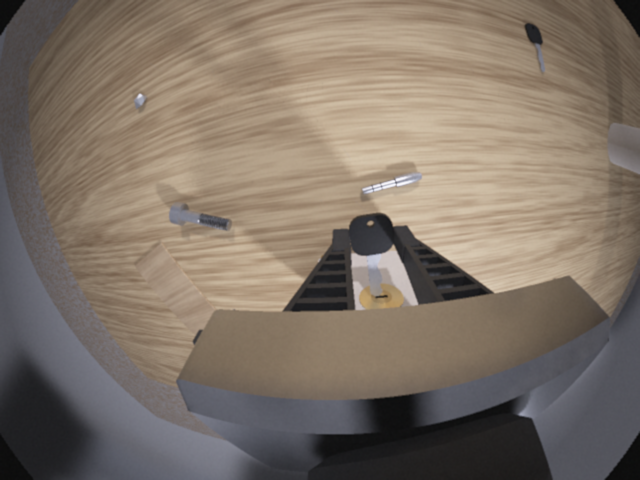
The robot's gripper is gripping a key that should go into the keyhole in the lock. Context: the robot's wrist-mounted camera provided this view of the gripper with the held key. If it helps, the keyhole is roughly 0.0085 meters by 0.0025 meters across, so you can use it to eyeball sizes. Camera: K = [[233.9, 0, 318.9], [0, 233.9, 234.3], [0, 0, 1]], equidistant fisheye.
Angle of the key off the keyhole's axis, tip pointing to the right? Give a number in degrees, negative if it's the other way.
6
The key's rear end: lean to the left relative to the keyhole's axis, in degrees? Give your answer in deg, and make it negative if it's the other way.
6
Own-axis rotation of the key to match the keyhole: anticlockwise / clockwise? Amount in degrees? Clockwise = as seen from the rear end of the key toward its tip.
Hard to tell from this view: somewhere between 25° clockwise and 4° anticlockwise. I'd look again from closer, or from another side.
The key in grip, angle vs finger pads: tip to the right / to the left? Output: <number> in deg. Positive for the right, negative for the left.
6
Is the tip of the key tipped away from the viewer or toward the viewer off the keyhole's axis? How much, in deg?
Away, 3°
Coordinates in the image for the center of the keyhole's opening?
x=381, y=296
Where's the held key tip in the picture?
x=376, y=294
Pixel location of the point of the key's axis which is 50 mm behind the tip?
x=370, y=226
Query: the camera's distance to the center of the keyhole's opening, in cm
15.8 cm
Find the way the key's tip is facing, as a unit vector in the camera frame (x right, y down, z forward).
[0.20, 0.87, 0.44]
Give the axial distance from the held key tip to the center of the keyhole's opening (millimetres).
2.1 mm
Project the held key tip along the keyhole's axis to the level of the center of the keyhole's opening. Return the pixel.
x=376, y=297
